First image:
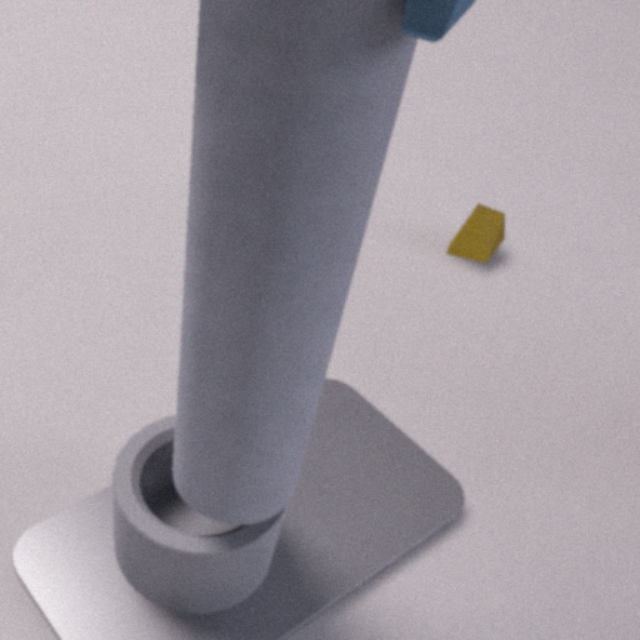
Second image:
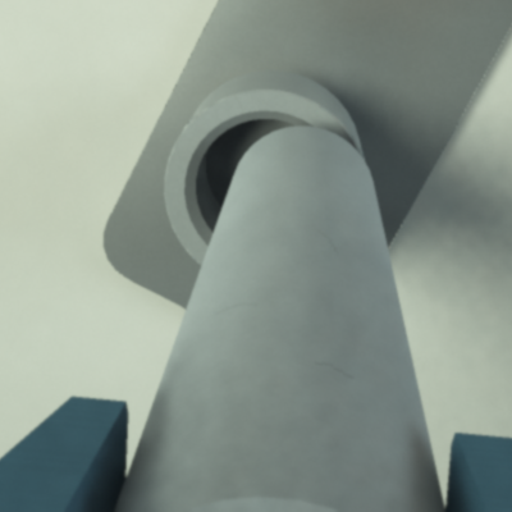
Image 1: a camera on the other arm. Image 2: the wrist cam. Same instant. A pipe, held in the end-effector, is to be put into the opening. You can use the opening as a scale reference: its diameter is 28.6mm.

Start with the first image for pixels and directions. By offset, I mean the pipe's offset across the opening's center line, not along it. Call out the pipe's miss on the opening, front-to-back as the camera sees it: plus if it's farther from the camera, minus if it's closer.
-2 mm

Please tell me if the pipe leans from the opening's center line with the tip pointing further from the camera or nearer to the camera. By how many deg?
0°

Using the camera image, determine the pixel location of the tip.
x=234, y=472

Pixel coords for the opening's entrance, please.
x=201, y=477

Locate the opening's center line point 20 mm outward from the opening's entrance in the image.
x=209, y=419

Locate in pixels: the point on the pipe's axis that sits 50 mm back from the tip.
x=263, y=294

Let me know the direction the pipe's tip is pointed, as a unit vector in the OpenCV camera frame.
[-0.05, 0.63, 0.77]

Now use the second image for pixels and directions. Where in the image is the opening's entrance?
x=265, y=191

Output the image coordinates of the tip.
x=302, y=196

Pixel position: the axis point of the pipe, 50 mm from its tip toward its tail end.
x=295, y=299

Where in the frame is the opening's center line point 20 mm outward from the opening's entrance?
x=260, y=222

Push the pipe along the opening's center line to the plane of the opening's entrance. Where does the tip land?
x=302, y=188

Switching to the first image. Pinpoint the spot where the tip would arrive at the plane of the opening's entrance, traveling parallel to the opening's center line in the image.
x=231, y=487
